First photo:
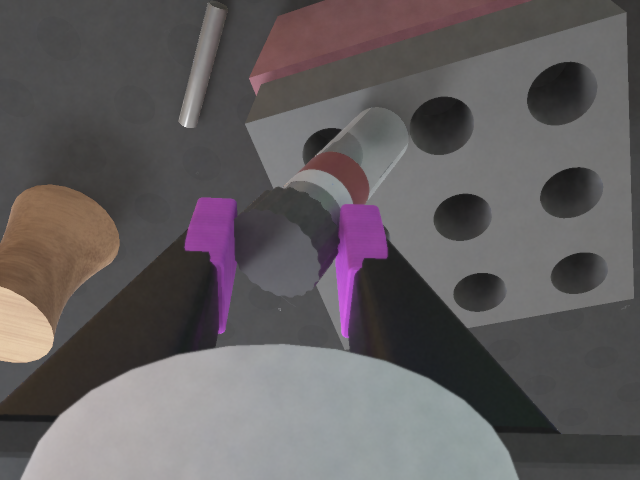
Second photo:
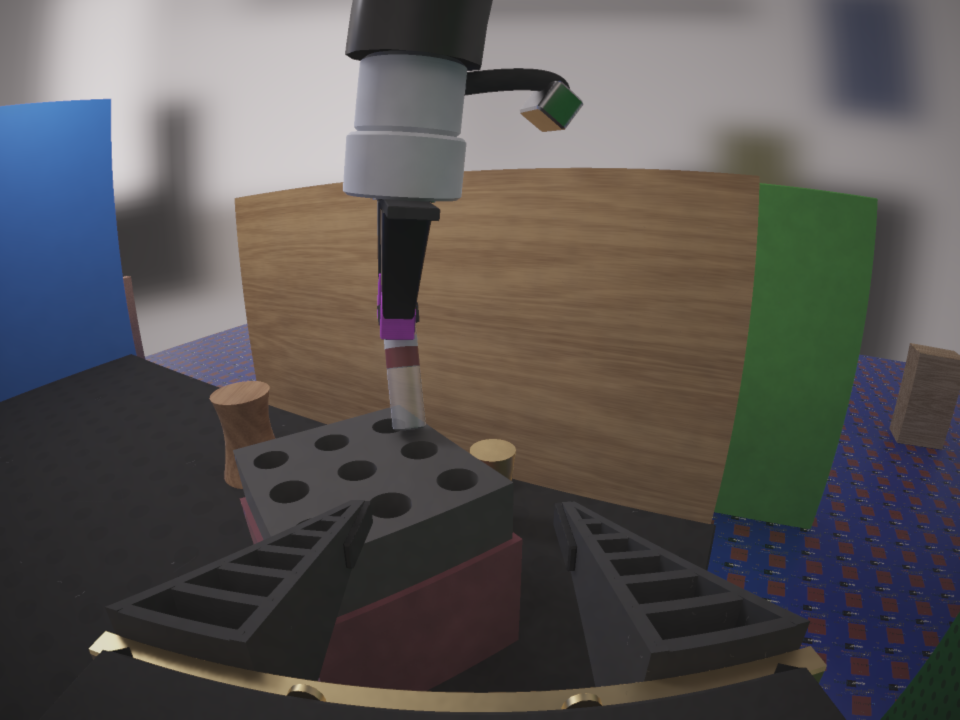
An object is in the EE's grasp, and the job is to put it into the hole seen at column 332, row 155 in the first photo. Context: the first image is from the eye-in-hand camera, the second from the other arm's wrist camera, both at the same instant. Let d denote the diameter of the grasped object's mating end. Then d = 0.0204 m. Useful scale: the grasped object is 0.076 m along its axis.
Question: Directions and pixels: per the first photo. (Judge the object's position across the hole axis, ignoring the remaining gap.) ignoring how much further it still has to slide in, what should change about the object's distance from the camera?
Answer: make it farther
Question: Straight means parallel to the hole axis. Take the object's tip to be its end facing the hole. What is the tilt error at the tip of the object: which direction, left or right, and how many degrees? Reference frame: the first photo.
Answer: Right, 21°
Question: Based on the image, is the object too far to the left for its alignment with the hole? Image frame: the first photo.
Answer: No
